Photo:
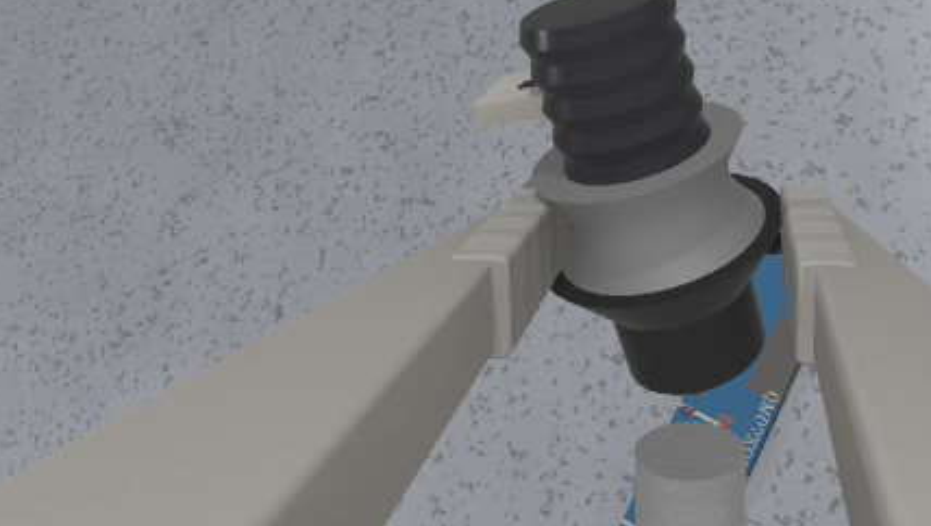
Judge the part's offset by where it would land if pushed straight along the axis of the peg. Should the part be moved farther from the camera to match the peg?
Yes

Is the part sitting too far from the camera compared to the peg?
No

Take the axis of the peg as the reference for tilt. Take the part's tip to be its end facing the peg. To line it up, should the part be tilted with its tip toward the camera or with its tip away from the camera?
Tilt it 13.2° with its tip toward the camera.

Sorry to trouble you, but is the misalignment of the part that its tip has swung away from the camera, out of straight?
Yes

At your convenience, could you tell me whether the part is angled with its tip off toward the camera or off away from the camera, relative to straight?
Away

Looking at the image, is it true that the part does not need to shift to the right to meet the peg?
Yes

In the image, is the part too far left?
No

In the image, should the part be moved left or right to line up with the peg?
Left

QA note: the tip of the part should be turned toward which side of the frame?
Left

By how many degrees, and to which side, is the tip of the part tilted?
14.2° to the right

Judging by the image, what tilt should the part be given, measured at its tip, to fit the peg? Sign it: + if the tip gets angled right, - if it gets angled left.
-14.2°
